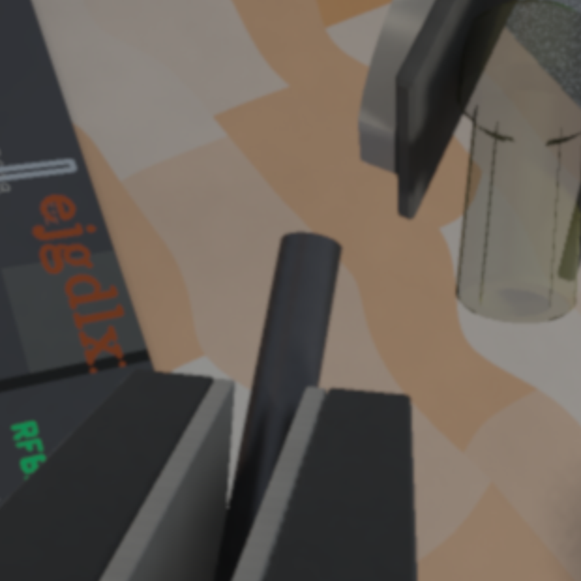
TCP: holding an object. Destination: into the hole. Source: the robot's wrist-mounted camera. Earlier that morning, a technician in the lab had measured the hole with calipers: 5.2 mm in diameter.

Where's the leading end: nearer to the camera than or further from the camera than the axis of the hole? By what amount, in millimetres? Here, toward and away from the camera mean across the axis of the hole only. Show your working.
Leading end at (311, 244), hole at (515, 303)
Gap along the axis ≈ 0.2 mm
Pushed straight in, it lands at (312, 241)
Its miss has a component of 38.1 px nearer to the camera
Scale that way ≈ 5.57 px/mm
Offset = 38.1 / 5.57 = 6.8 mm
Answer: Nearer, 6.8 mm
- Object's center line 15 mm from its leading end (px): (270, 469)
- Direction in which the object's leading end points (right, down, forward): [0.10, -0.86, 0.49]
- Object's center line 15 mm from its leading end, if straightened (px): (273, 467)
